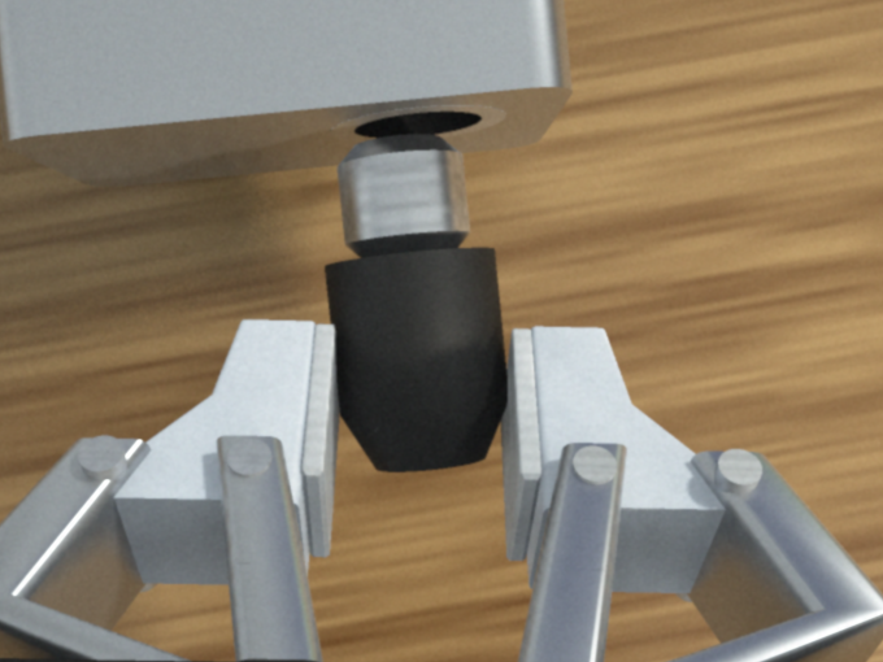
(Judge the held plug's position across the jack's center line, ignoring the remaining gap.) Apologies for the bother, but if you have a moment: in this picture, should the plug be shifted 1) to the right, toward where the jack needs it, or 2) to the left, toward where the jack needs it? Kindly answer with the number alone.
1
